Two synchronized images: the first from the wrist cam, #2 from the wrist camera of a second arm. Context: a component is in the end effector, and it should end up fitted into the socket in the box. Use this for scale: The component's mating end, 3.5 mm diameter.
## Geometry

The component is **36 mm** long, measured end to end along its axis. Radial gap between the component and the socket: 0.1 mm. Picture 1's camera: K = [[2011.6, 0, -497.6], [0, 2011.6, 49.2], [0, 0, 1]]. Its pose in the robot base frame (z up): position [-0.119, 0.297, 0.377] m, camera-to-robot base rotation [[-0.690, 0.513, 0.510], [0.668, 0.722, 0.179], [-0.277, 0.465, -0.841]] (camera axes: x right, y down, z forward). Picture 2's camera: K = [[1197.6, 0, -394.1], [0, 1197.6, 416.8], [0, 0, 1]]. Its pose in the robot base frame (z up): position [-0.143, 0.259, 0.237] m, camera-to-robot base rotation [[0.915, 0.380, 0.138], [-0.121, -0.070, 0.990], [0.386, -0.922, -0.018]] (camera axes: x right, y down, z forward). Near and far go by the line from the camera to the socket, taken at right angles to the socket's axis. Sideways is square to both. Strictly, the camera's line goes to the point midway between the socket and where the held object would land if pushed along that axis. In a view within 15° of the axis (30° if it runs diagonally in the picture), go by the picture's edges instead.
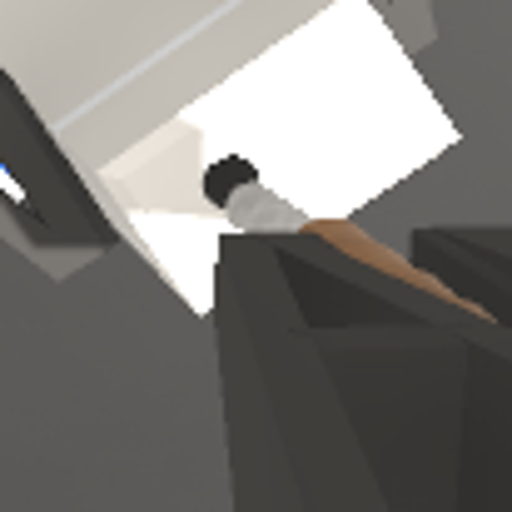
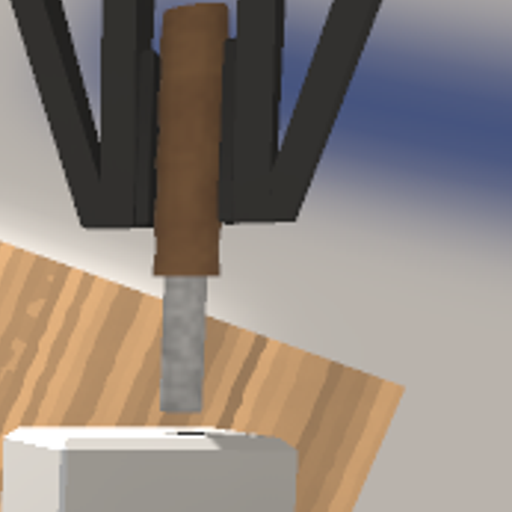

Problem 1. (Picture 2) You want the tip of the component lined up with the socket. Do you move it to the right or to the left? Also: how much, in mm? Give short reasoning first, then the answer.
Tip at (180,411), socket at (186,433)
Gap along the axis ≈ 1.9 mm
Pushed straight in, it lands at (179,431)
Its miss has a component of 7.1 px to the left
Scale that way ≈ 12.18 px/mm
Offset = 7.1 / 12.18 = 0.6 mm
Answer: 0.6 mm right

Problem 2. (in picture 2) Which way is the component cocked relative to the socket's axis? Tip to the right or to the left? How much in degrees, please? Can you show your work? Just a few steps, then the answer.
Tip at (180,411)
30 mm back along its center line: (193,75)
If it were straight, that would be at (193,78)
The difference has a component of 0.7 px to the left
At about 12.48 px/mm, that's 0.7 / 12.48 = 0.1 mm
Its back end leans asin(0.1 / 30) = 0° that way
Answer: 0°

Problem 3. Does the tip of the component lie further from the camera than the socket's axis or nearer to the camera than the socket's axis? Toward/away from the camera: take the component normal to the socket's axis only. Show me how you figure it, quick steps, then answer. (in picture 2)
Picture 2: tip at (180,411), socket at (186,433)
Picture 1: tip at (251,207), socket at (230,182)
Let g be the gap along the axis, d the offset away from picture 2's camera, and s the offset to the right in picture 2
s ≈ -0.6 mm
In picture 2 it looks 2.0 mm out along the axis: 1.0 g + 0.07 d = 2.0
In picture 1 it looks 0.4 mm across the axis (down is positive): 0.67 d + 0.74 s = 0.4
Solving: g = 1.9 mm, d = 1.3 mm
Answer: further

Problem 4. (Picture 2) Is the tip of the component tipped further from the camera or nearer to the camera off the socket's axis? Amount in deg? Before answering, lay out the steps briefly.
If it were straight, the component would be seen about 87° from end-on
It's seen about 85° from end-on
Its back end leans 87 - 85 = 2° nearer to the camera, so its tip points further from the camera
Answer: 2° further
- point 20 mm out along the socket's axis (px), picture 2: (195,210)
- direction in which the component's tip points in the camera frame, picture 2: [0.01, 0.99, 0.10]
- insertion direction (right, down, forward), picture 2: [-0.01, 1.00, 0.07]
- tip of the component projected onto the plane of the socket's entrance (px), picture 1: (240,198)
